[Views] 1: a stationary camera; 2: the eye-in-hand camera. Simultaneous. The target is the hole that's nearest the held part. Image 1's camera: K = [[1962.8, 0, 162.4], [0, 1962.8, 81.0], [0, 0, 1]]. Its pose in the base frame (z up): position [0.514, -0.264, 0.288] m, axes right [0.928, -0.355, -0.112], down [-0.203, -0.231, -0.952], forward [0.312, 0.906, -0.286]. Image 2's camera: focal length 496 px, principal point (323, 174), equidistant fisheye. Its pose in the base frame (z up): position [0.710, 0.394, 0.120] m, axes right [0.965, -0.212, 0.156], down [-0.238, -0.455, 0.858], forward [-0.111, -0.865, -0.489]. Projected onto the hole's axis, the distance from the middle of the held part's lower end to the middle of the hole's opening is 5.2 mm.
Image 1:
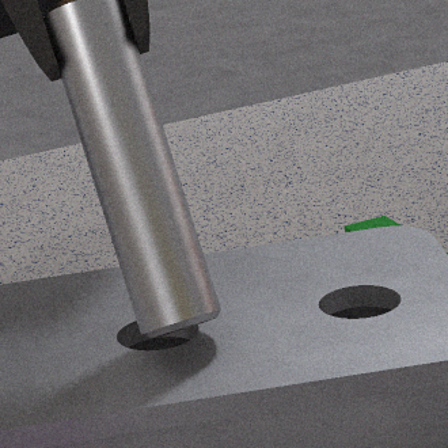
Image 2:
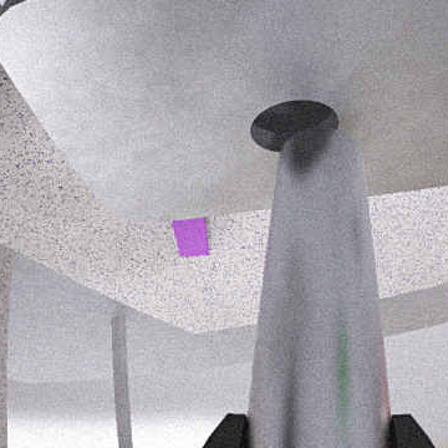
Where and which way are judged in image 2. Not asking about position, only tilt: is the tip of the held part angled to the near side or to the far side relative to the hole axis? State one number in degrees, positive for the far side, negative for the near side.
27

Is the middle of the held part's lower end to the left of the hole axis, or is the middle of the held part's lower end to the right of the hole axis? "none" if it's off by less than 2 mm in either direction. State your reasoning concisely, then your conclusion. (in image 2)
Tip at (320, 160), hole at (294, 128)
Gap along the axis ≈ 5.2 mm
Pushed straight in, it lands at (318, 146)
Its miss has a component of 20.1 px right
Scale that way ≈ 3.31 px/mm
Offset = 20.1 / 3.31 = 6.1 mm
So: right

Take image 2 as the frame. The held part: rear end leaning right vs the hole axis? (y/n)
no

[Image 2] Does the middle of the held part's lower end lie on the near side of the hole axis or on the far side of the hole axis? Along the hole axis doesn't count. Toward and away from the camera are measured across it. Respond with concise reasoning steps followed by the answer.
Image 2: tip at (320, 160), hole at (294, 128)
Image 1: tip at (183, 328), hole at (157, 332)
Let g be the gap along the axis, d the offset away from image 2's camera, and s the offset to the right in image 2
s ≈ 6.1 mm
In image 2 it looks 11.1 mm out along the axis: 0.82 g + 0.57 d - 0.01 s = 11.1
In image 1 it looks 0.3 mm out along the axis: 0.91 g - 0.4 d + 0.06 s = 0.3
Solving: g = 5.2 mm, d = 12.1 mm
So: far side
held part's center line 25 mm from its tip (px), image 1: (158, 251)
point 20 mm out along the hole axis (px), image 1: (150, 273)
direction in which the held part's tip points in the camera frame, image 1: [0.30, 0.94, -0.15]
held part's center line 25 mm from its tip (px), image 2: (320, 211)
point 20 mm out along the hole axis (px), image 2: (304, 187)
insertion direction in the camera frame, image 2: [-0.16, -0.86, 0.49]
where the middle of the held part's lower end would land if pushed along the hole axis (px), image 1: (185, 343)

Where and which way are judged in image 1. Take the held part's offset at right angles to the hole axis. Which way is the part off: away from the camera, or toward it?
toward

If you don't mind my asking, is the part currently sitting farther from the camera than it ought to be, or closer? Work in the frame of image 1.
closer
